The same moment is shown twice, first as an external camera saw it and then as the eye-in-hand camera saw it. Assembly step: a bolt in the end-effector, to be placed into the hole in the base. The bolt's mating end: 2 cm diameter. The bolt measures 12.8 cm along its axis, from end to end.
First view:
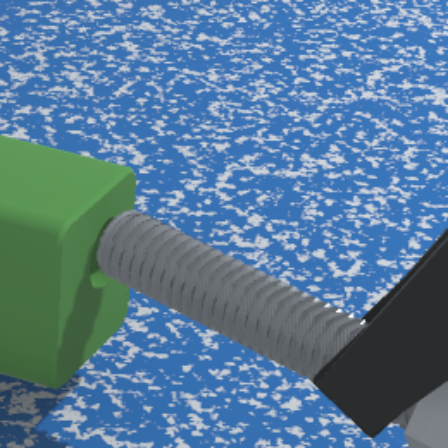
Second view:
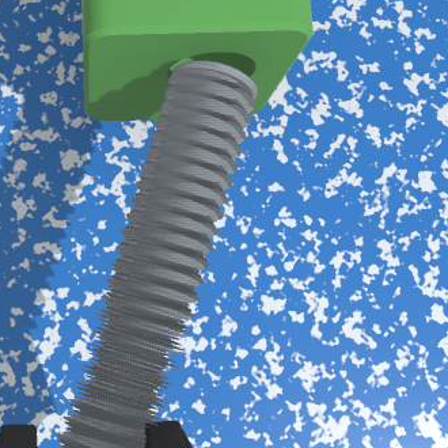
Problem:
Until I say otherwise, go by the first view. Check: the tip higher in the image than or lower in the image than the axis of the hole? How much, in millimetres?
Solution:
higher, 4 mm
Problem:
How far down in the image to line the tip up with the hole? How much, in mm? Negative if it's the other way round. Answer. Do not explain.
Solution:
+4
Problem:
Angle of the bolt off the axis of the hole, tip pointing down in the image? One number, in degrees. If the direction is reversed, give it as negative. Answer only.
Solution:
-10
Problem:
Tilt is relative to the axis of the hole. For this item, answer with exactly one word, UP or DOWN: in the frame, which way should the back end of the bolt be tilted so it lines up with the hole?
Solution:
UP
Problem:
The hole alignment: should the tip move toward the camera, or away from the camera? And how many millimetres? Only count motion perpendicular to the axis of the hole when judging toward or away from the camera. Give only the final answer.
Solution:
away, 2 mm
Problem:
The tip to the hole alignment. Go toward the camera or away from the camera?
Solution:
away
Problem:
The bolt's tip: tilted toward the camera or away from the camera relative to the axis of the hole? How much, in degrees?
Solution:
away, 16 degrees
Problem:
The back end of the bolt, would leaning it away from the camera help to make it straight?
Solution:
Yes
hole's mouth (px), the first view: [106, 253]
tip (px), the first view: [120, 242]
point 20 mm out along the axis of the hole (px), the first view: [174, 270]
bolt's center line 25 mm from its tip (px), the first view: [189, 276]
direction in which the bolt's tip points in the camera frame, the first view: [-0.75, -0.40, 0.54]
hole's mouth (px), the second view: [210, 72]
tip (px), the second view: [214, 81]
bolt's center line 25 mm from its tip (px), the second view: [183, 185]
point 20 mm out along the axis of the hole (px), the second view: [216, 155]
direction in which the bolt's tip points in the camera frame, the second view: [0.30, -0.94, 0.18]
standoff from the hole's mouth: 4 mm
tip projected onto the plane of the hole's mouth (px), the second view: [213, 63]
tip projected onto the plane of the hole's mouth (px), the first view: [106, 238]
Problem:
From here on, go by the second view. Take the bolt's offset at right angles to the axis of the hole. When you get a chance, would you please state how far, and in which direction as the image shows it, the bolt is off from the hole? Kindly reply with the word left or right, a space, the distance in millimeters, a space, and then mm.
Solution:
right 1 mm
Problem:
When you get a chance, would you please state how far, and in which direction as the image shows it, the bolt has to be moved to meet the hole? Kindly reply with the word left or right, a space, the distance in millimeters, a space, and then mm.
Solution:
left 1 mm
